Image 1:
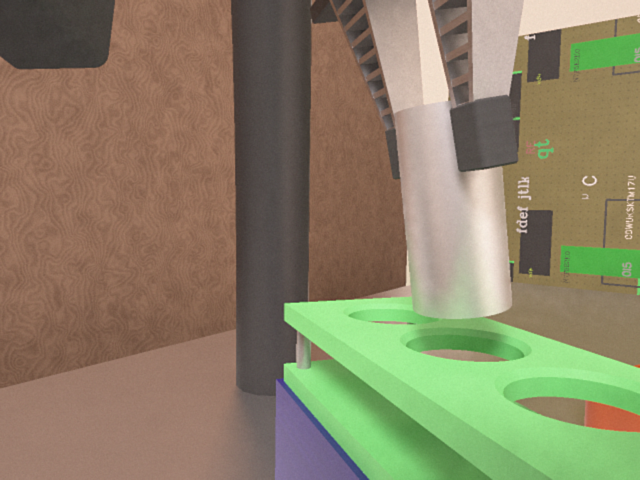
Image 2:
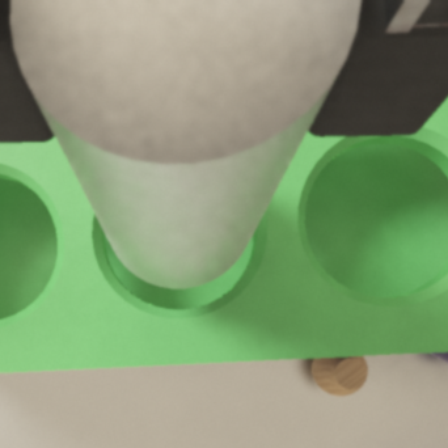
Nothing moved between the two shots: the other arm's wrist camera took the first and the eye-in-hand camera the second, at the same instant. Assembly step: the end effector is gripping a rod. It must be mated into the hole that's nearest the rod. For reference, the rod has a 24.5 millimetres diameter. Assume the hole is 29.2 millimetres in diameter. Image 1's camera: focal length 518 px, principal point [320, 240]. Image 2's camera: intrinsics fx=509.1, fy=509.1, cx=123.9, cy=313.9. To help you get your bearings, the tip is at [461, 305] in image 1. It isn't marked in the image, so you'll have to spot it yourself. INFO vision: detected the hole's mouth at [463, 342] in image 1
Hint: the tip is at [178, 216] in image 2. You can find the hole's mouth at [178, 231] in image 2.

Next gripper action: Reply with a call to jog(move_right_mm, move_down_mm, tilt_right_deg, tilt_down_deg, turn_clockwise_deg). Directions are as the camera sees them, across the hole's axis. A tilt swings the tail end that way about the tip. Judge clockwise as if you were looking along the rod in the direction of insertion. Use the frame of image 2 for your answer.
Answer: jog(-0.1, 1.0, 0, 8, 0)
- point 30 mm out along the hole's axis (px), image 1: [467, 226]
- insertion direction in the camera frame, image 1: [-0.02, 1.00, 0.07]
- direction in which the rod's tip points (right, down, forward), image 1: [0.11, 0.99, 0.11]
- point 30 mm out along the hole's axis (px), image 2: [177, 196]
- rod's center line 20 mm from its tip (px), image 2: [178, 168]
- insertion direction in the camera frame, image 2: [0.11, -0.01, 0.99]
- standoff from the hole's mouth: 9.7 mm
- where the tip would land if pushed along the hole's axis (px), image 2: [178, 225]
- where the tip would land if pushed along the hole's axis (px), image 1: [459, 342]
